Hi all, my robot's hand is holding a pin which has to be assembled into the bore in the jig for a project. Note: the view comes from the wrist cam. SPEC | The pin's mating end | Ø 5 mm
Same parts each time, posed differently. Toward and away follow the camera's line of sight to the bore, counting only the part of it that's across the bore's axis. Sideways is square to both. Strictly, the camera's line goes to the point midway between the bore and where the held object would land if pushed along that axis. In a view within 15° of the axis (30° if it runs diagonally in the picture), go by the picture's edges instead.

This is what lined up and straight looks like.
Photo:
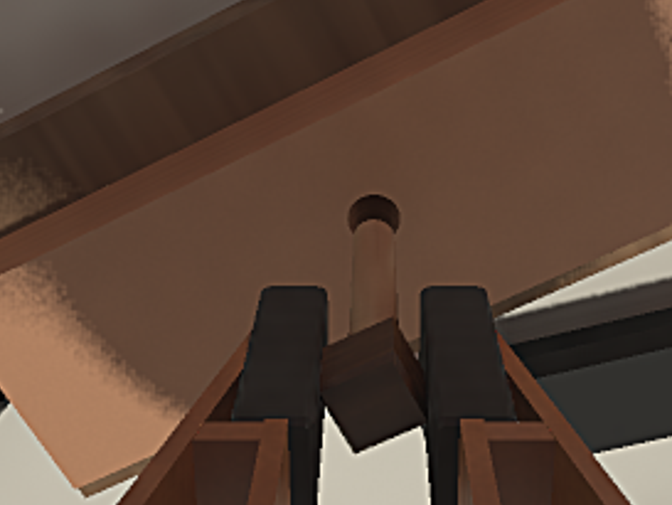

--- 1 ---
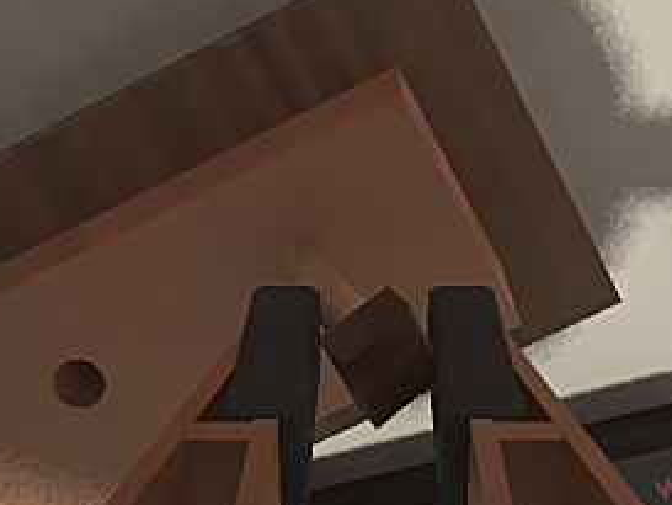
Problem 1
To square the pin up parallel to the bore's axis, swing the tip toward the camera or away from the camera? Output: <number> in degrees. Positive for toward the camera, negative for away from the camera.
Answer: +15
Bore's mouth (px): (78, 383)

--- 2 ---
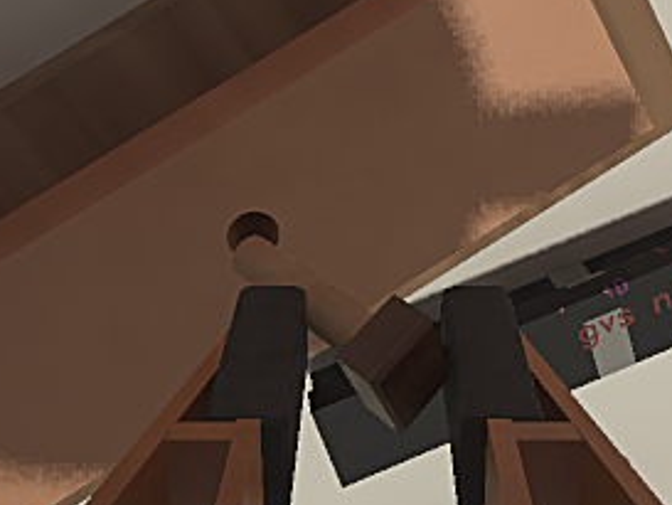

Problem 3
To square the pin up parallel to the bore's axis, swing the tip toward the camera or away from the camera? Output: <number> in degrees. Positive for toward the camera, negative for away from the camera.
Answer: 0
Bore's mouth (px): (253, 235)
